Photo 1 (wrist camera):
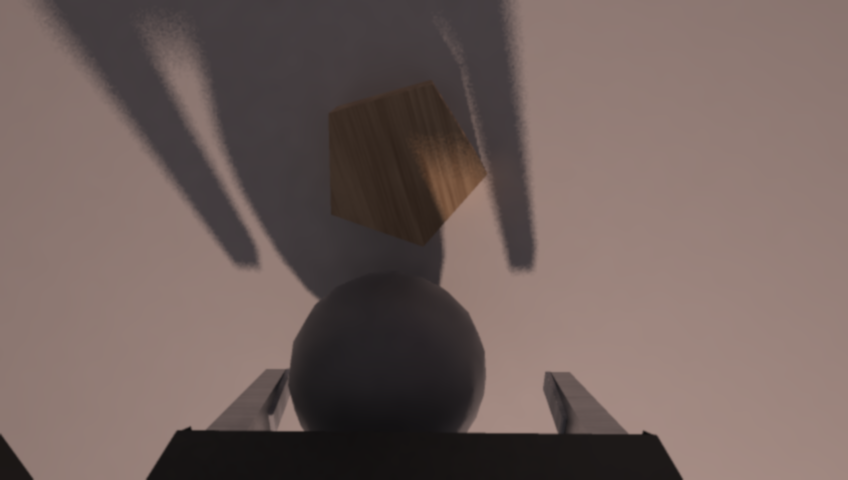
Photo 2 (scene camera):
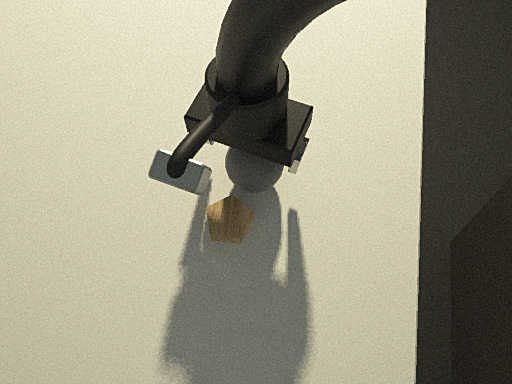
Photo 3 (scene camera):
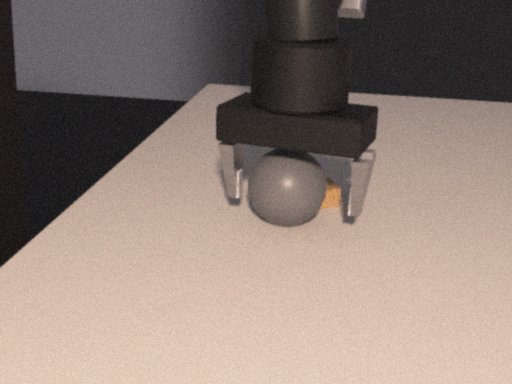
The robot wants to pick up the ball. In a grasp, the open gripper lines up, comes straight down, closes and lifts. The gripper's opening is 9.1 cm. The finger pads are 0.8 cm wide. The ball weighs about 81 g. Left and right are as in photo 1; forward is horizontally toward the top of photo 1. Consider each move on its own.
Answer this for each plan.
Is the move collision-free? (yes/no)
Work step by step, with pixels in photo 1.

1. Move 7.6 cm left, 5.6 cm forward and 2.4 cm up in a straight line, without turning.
Path of the gripper's tip: [418, 378] to [131, 270]
Height above the table: 2.1 cm to 4.5 cm
After 3.0 cm, a finger hits the ball at [485, 372].
Answer: no

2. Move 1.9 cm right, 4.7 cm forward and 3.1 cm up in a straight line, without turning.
Path of the gripper's tip: [418, 378] to [489, 312]
Height above the table: 2.1 cm to 5.2 cm
After 1.2 cm, a finger hits the ball at [290, 369].
Answer: no

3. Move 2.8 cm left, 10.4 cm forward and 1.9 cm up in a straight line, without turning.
Path of the gripper's tip: [418, 378] to [296, 82]
Height above the table: 2.1 cm to 4.0 cm
Nothing is in the way.
Answer: yes
